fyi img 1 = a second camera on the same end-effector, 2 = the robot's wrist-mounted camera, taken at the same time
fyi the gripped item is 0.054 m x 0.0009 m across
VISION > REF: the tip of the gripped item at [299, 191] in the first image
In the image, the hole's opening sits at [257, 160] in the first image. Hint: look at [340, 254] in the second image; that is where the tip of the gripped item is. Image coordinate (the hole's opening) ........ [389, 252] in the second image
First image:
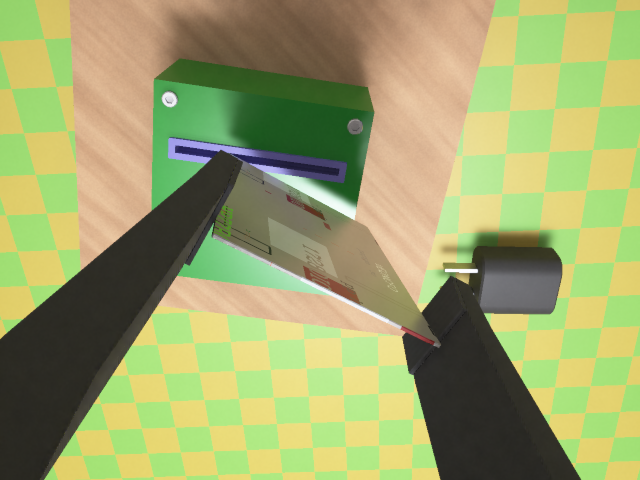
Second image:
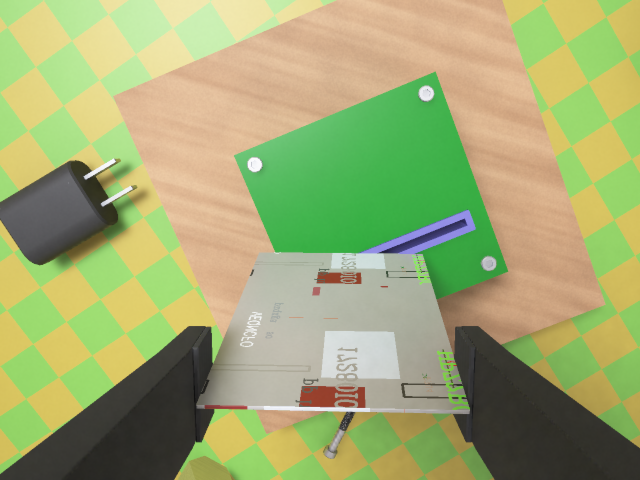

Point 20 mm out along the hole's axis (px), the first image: [251, 182]
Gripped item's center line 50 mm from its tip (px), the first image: [314, 238]
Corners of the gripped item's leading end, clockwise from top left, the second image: [263, 252], [418, 253], [418, 256], [263, 254]
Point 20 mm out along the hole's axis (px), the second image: [395, 264]
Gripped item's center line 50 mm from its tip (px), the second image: [336, 324]
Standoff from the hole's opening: 5.8 mm
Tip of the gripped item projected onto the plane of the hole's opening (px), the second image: [340, 251]
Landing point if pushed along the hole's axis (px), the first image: [300, 185]
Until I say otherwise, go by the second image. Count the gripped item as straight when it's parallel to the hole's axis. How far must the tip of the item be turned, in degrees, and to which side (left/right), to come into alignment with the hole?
2 degrees, left
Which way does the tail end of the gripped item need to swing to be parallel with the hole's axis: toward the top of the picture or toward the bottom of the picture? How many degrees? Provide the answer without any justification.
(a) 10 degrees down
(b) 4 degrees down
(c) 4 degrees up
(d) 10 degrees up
d
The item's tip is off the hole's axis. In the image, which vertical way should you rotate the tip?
Down
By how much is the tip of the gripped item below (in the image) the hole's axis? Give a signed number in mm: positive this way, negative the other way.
-0.5
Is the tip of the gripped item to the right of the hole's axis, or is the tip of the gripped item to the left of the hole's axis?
Left
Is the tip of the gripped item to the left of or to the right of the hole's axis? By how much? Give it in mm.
Left, 16.8 mm
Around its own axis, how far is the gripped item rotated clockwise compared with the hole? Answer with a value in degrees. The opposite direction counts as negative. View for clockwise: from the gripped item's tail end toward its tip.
+22
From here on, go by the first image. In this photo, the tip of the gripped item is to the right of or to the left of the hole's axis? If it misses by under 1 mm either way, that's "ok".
Right
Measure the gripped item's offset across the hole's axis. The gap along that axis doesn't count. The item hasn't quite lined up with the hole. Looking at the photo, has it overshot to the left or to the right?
It has overshot to the right.
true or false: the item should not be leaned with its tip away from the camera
true
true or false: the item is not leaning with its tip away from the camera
false
